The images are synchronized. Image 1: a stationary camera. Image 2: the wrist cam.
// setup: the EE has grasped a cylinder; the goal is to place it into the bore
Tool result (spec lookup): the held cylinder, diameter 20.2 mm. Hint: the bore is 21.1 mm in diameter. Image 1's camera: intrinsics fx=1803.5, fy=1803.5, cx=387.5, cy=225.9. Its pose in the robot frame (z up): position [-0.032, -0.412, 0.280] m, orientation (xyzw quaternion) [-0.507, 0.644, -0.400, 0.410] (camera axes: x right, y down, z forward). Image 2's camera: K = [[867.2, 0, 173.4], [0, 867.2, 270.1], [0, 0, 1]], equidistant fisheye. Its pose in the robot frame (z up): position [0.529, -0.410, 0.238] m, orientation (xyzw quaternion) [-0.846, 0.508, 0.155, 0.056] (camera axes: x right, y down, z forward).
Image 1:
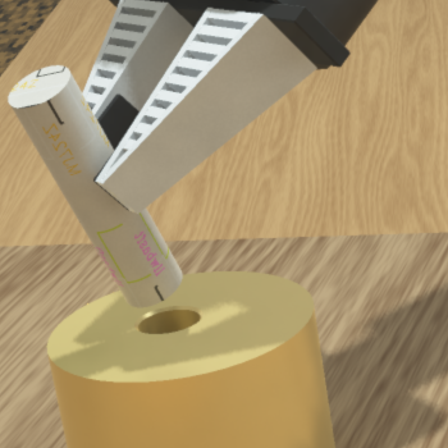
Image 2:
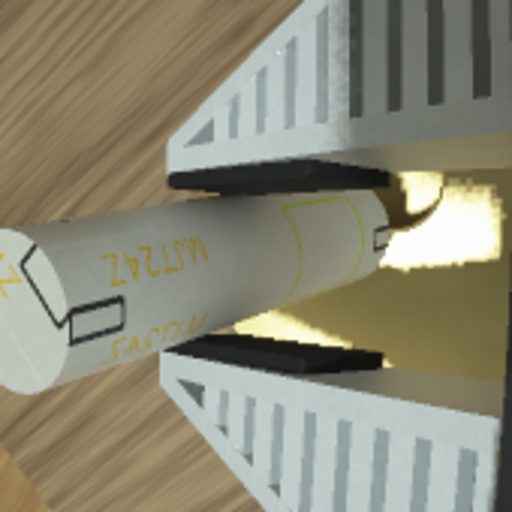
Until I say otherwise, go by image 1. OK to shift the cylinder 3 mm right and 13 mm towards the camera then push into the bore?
Not yet. That move goes the wrong way. Tilt the cylinder's back end 15.9° right and 15.0° away from the camera, pivoting on its tip. Shift the cylinder 3 mm right and 13 mm away from the camera. Then guide it straight in.
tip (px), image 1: (153, 285)
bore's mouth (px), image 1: (168, 319)
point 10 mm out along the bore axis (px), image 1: (163, 292)
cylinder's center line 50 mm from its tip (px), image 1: (86, 168)
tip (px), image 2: (342, 229)
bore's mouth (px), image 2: (391, 179)
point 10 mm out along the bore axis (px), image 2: (387, 177)
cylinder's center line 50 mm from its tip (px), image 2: (179, 270)
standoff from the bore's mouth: 18 mm
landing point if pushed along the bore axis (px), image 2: (353, 228)
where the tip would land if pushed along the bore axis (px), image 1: (162, 335)
